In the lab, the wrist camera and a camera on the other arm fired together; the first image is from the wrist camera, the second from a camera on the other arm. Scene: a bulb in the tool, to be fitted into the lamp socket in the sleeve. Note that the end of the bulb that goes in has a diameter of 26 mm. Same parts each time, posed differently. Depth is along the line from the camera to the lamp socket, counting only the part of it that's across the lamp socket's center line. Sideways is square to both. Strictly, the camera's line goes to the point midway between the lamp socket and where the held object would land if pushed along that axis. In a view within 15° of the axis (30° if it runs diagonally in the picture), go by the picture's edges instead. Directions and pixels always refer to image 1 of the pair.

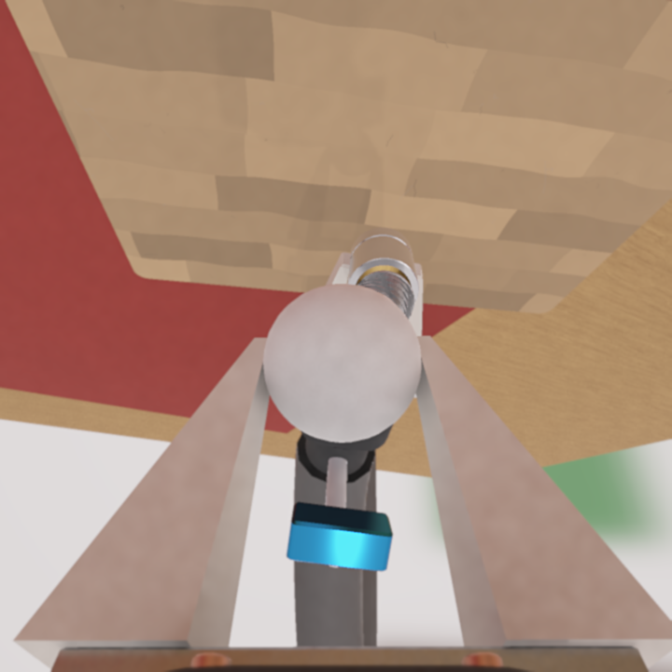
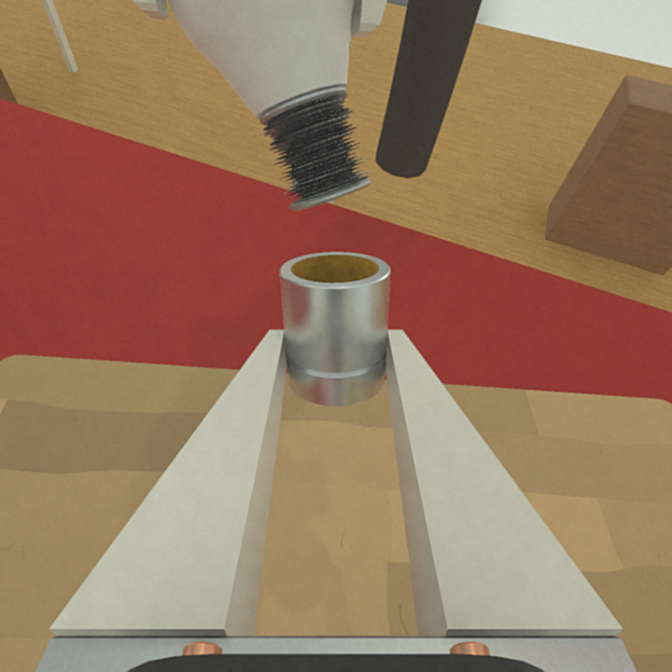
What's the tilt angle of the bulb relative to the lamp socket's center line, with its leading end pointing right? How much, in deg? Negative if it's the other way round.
15.2
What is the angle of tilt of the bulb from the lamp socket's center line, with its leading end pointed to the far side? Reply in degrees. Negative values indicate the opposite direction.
9.4
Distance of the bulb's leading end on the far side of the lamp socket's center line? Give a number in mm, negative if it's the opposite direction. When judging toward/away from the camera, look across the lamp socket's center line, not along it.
-7
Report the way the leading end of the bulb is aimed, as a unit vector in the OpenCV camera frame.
[0.34, -0.43, 0.84]

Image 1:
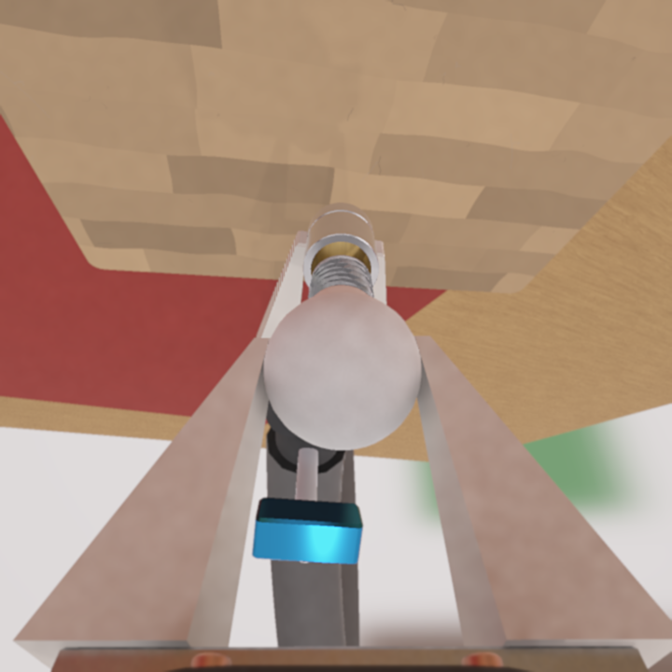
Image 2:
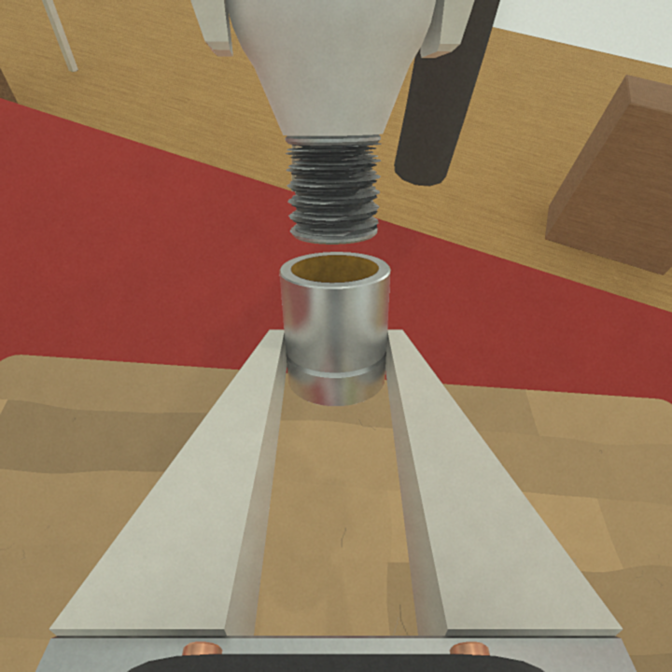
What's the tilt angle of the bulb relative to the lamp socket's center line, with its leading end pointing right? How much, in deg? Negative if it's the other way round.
0.0
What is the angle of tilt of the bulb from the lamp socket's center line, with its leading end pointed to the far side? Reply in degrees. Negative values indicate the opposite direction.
0.0
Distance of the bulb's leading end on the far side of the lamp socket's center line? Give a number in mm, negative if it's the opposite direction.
0
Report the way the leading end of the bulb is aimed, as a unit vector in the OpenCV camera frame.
[0.00, -0.59, 0.81]

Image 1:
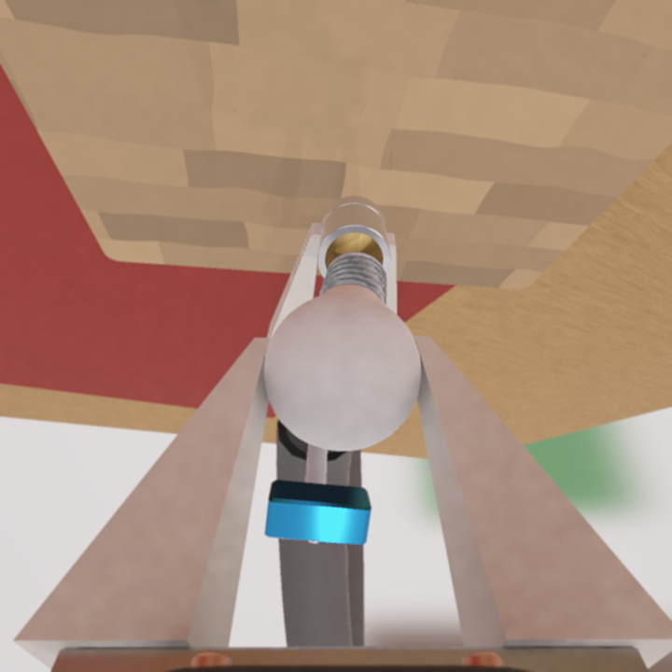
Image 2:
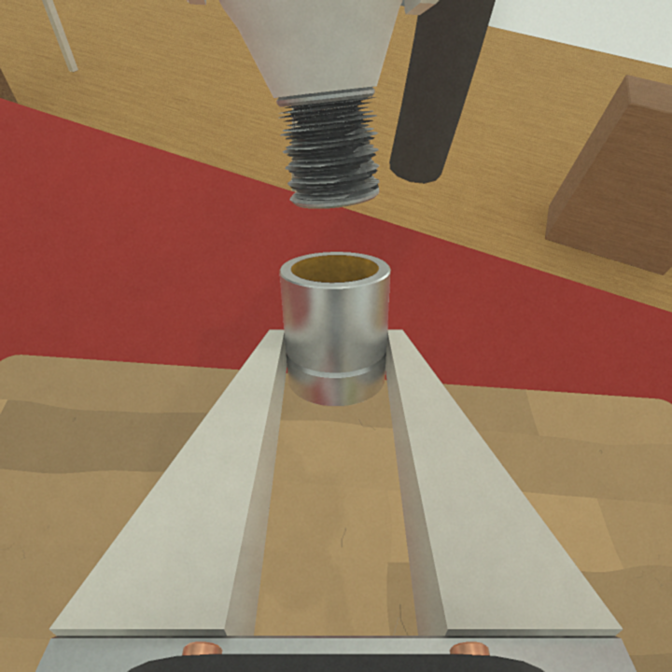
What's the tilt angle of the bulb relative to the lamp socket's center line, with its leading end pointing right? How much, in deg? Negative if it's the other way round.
5.4
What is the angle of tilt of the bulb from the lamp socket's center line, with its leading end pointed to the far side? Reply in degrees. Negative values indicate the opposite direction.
-1.7
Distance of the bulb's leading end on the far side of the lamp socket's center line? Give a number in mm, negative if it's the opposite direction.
-2
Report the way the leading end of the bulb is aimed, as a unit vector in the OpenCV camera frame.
[0.12, -0.62, 0.77]

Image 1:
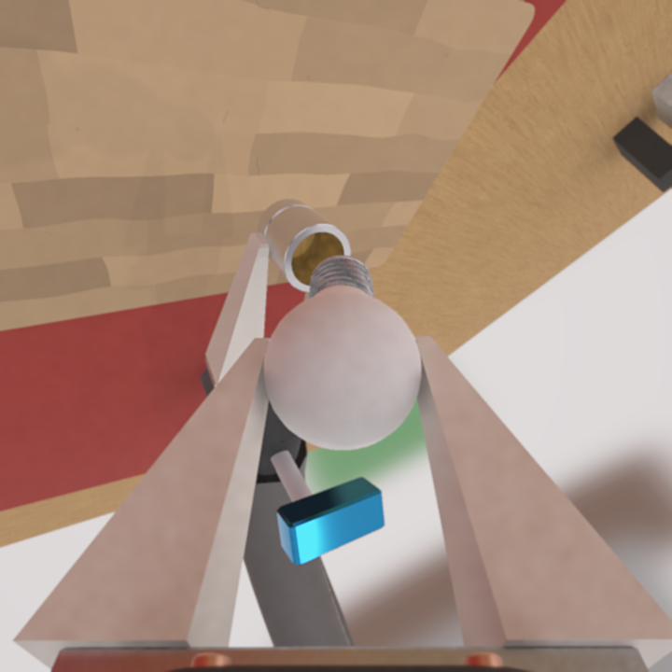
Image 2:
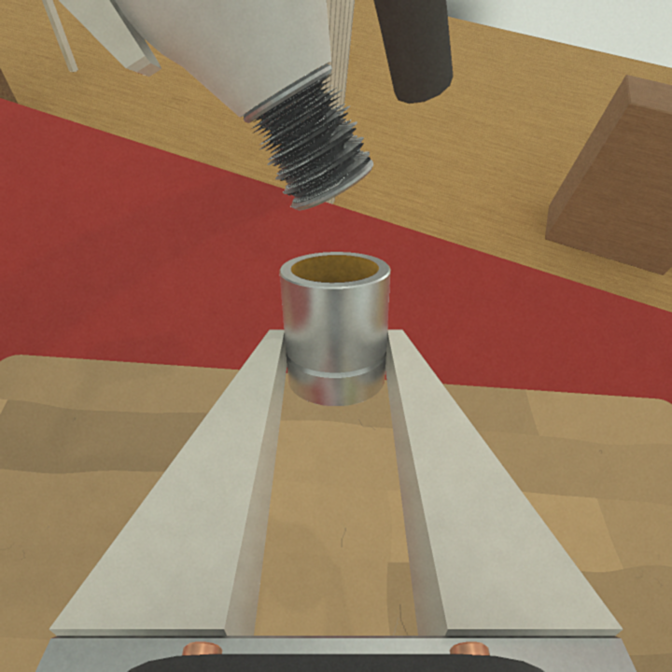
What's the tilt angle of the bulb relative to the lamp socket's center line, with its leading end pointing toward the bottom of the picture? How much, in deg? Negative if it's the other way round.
-20.3
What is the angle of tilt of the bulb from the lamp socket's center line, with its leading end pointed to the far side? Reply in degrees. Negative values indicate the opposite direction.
17.7
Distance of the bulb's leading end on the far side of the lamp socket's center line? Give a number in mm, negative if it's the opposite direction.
0
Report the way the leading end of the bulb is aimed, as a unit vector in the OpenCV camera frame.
[0.00, -0.59, 0.81]

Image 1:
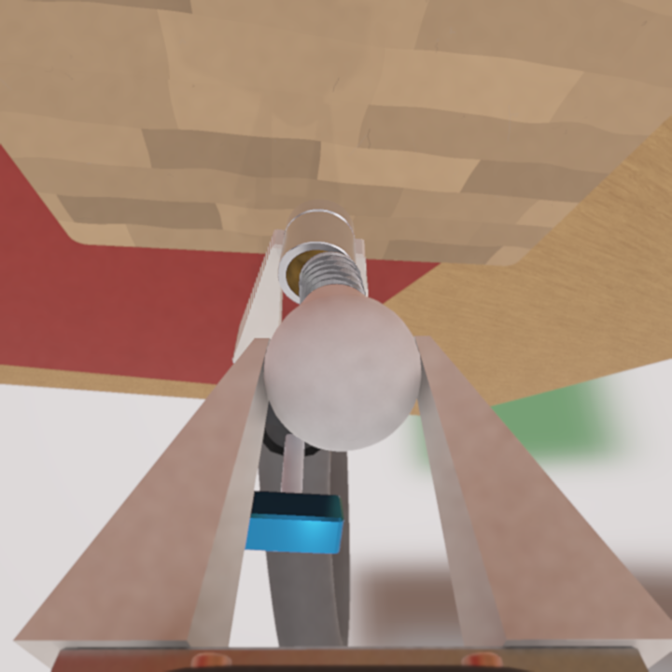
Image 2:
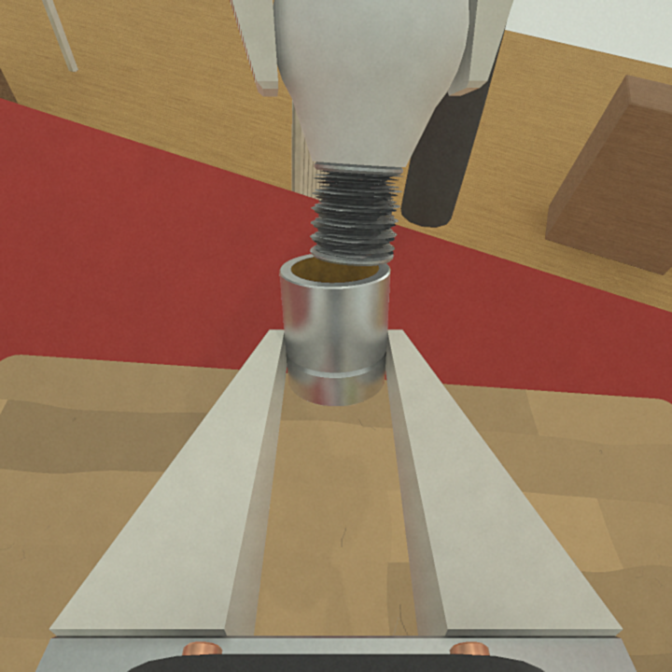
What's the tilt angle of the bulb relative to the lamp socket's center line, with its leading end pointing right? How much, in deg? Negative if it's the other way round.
-4.5
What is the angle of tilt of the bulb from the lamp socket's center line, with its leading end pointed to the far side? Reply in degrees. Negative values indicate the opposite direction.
4.0
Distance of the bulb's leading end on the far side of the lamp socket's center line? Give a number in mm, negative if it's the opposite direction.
-2
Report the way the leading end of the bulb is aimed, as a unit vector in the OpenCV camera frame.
[-0.08, -0.63, 0.78]

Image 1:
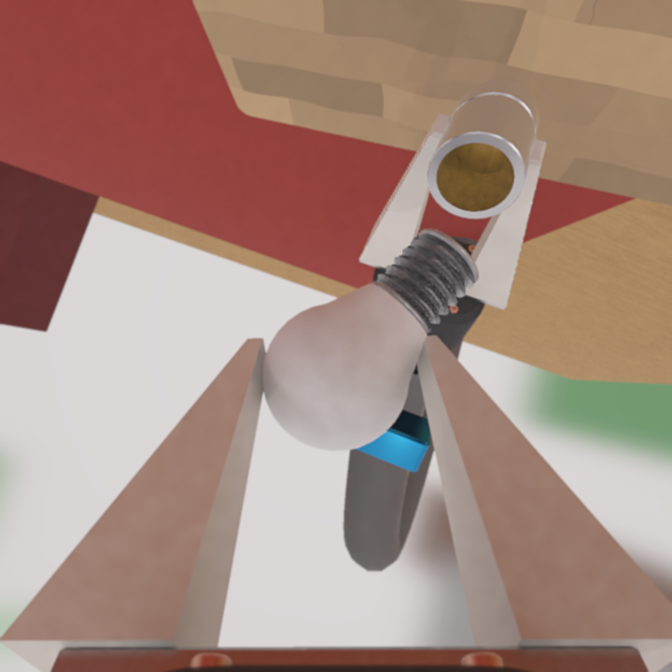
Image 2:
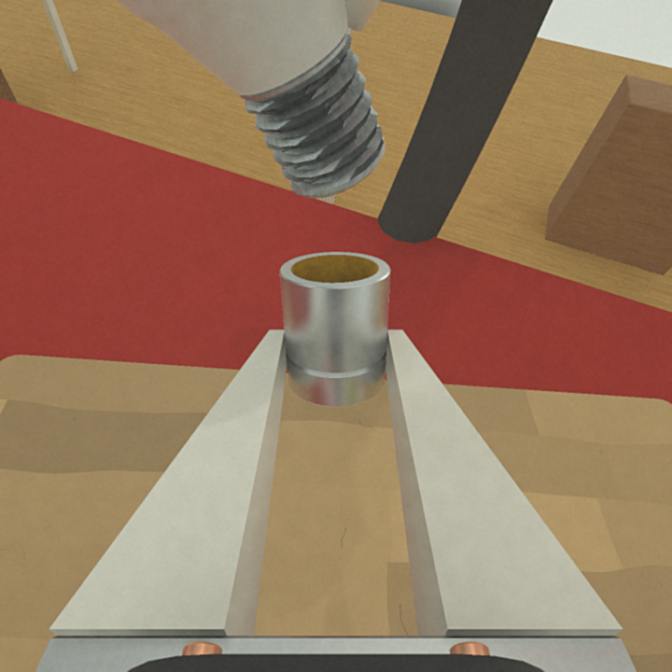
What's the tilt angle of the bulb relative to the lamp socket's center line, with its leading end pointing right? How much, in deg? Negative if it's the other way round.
23.4
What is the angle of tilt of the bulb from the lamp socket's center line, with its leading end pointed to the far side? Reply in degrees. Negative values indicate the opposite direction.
-25.1
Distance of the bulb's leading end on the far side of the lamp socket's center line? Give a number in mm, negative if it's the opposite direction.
10
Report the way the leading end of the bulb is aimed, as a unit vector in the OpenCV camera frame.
[0.69, -0.72, 0.04]
